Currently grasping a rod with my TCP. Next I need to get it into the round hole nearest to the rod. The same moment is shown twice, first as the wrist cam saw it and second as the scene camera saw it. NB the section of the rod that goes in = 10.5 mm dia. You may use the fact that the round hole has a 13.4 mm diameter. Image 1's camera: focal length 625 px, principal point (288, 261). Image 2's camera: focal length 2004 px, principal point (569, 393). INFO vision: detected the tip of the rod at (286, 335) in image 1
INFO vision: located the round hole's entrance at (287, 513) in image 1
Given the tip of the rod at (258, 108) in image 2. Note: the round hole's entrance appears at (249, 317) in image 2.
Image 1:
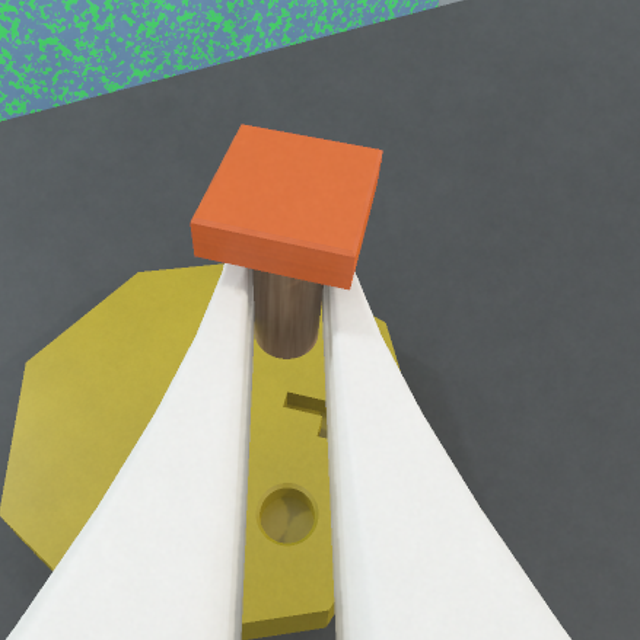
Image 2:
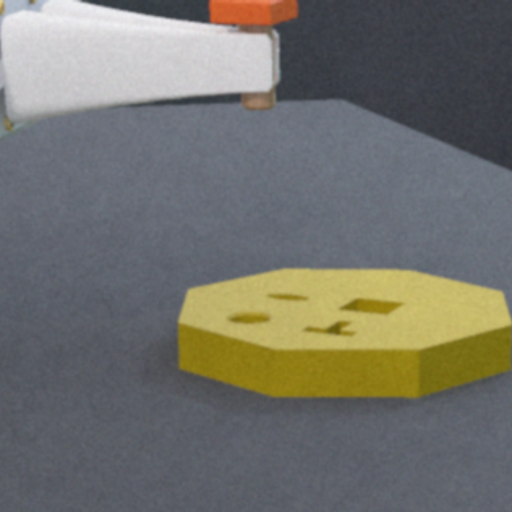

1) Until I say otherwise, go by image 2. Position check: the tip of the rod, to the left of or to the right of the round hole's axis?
right
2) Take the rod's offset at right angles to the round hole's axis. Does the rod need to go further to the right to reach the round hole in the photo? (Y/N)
N
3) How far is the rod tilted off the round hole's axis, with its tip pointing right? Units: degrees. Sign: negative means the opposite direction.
2
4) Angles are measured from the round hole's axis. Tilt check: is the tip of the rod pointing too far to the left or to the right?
right
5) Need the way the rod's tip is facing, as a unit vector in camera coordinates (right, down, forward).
[0.00, 0.95, 0.31]
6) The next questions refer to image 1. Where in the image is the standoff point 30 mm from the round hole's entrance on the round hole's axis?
(287, 457)
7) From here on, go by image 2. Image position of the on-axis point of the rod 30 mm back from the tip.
(254, 10)
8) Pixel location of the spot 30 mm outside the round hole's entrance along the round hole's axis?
(248, 226)
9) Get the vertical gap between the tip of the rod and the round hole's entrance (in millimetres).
68 mm
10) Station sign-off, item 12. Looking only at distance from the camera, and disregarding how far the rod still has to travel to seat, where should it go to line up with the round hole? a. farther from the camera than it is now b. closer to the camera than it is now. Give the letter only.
a
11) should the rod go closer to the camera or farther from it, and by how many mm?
farther from the camera, 1 mm
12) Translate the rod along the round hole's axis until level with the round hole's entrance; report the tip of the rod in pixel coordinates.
(260, 318)
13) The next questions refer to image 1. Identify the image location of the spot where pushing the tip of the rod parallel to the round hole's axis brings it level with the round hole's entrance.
(287, 498)
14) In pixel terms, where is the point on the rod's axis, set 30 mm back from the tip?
(291, 204)
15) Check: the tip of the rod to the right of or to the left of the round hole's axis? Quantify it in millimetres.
0 mm
